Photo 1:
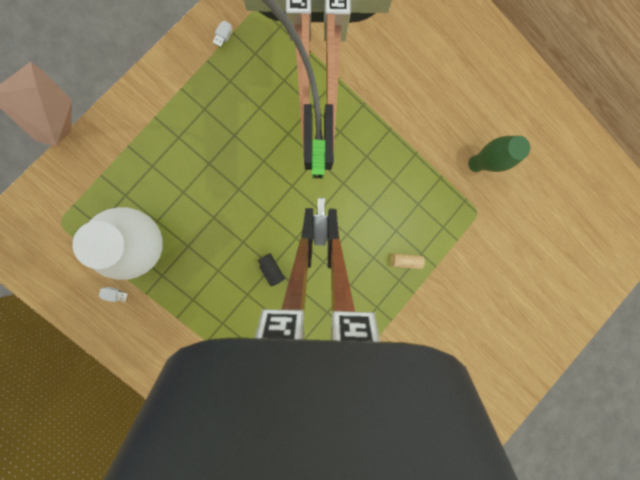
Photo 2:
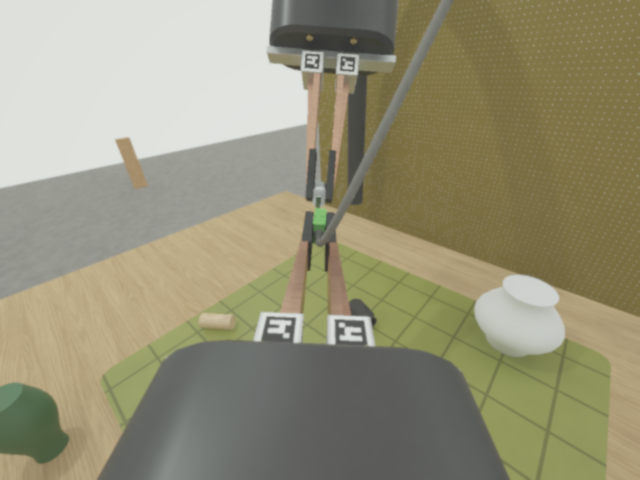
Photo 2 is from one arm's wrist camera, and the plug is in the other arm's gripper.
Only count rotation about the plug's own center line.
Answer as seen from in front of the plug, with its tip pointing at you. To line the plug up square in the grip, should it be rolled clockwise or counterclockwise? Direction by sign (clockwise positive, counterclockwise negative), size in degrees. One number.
0

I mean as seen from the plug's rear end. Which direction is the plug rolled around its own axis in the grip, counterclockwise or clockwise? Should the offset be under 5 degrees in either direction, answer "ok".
ok
